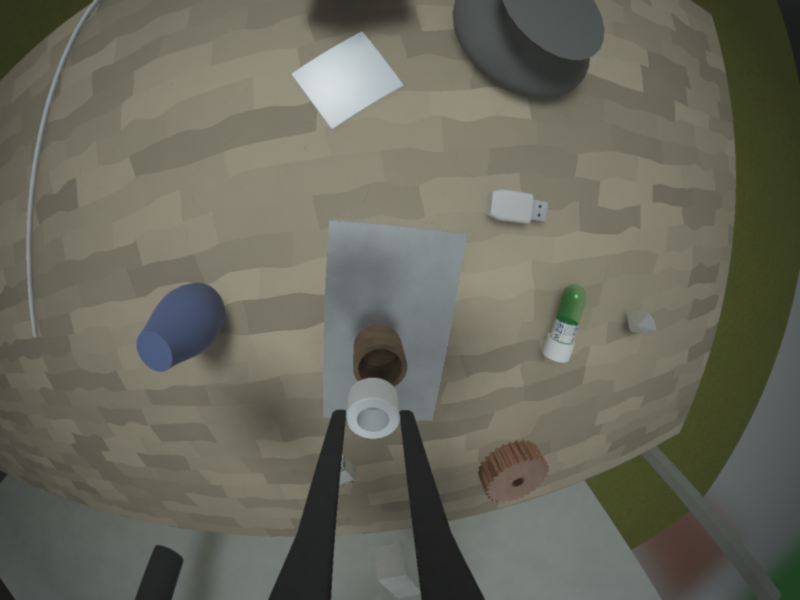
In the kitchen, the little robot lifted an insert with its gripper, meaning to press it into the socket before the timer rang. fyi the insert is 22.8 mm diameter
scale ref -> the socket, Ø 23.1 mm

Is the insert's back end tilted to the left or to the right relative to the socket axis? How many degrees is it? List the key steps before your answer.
Leading end at (372, 398)
10 mm back along its center line: (372, 411)
If it were straight, that would be at (374, 412)
The difference has a component of 1.0 px to the left
At about 2.31 px/mm, that's 1.0 / 2.31 = 0.4 mm
Its back end leans asin(0.4 / 10) = 2° that way, so its leading end points to the right
So: left, 2°

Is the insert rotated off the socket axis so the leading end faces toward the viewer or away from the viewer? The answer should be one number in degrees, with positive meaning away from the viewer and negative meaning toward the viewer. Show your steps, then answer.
If it were straight, the insert would be seen about 37° from end-on
It's seen about 36° from end-on
Its back end leans 37 - 36 = 1° toward the viewer, so its leading end points away from the viewer
So: 1

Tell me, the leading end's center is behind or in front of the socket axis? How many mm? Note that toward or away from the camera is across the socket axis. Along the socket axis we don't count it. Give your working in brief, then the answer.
Leading end at (372, 398), socket at (380, 368)
Gap along the axis ≈ 24.1 mm
Pushed straight in, it lands at (371, 371)
Its miss has a component of 2.0 px away from the viewer
Scale that way ≈ 1.62 px/mm
Offset = 2.0 / 1.62 = 1.2 mm
So: behind, 1.2 mm
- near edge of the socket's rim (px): (378, 349)
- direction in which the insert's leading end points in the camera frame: [-0.07, -0.32, 0.95]
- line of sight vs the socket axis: 32°
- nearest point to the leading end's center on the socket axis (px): (383, 395)
